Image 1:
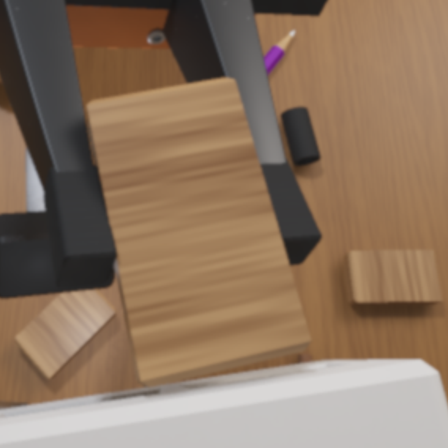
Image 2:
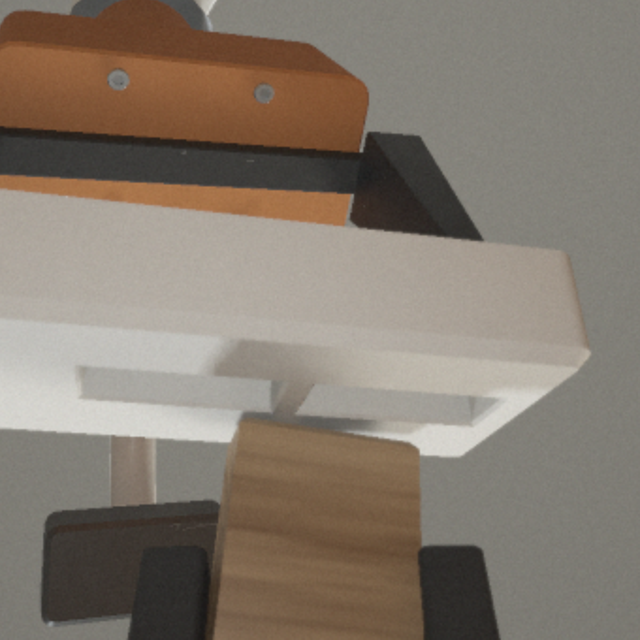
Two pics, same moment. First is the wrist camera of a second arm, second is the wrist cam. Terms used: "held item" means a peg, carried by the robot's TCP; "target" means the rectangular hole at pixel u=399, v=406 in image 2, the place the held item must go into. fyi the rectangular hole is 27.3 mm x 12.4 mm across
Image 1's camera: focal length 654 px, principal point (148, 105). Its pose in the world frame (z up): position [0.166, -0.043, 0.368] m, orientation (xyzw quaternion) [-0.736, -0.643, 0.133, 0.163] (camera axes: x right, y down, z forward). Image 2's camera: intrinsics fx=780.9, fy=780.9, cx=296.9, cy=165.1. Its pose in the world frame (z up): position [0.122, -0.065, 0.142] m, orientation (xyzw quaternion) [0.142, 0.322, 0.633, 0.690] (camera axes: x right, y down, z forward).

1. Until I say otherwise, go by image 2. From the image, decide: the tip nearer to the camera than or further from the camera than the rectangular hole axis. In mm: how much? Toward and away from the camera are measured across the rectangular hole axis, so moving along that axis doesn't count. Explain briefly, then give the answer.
Image 2: tip at (321, 440), rectangular hole at (399, 406)
Image 1: tip at (222, 369), rectangular hole at (263, 375)
Let g be the gap along the axis, d the offset away from image 2's camera, and s the offset to the right in image 2
s ≈ -11.7 mm
In image 2 it looks 4.5 mm out along the axis: 0.95 g + 0.31 d + 0.02 s = 4.5
In image 1 it looks -6.1 mm across the axis (right is positive): 0.5 d + 0.87 s = -6.1
Solving: g = 2.3 mm, d = 8.2 mm
Answer: 8.2 mm further

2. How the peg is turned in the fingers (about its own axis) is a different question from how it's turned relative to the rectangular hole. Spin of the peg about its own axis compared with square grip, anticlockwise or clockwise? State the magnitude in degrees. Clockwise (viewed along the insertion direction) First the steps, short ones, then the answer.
Across its tip, its midline runs from (242, 428) to (398, 451)
Square in the fingers, that would run from (241, 434) to (402, 445)
So it's rolled about 13° clockwise
Answer: 13° clockwise

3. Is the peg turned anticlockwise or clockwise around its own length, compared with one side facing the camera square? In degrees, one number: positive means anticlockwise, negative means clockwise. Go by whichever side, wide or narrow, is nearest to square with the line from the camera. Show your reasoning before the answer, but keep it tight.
Across its tip, its midline runs from (242, 428) to (398, 451)
Square to the camera, that would run from (241, 434) to (402, 445)
So it's rolled about 13° clockwise
Answer: -13

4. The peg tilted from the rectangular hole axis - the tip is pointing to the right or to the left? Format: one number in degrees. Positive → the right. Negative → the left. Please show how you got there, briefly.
Tip at (321, 440)
20 mm back along its center line: (313, 585)
If it were straight, that would be at (323, 587)
The difference has a component of 9.1 px to the left
At about 7.25 px/mm, that's 9.1 / 7.25 = 1.3 mm
Its rear end leans asin(1.3 / 20) = 4° that way, so its tip points to the right
Answer: 4

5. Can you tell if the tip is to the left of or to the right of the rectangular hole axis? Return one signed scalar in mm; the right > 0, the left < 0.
-11.7

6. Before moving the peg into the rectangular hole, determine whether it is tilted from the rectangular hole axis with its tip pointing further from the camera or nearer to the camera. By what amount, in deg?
3° further

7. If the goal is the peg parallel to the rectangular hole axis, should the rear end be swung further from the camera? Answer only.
yes
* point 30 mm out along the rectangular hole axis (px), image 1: (232, 207)
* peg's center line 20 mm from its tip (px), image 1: (193, 246)
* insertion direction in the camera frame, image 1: [0.14, 0.93, -0.35]
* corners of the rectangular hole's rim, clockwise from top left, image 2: (316, 385), (504, 399), (472, 425), (298, 413)
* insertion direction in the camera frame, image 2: [0.01, -0.82, 0.58]
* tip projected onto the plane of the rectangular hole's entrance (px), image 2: (321, 425)
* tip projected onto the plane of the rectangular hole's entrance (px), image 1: (225, 384)
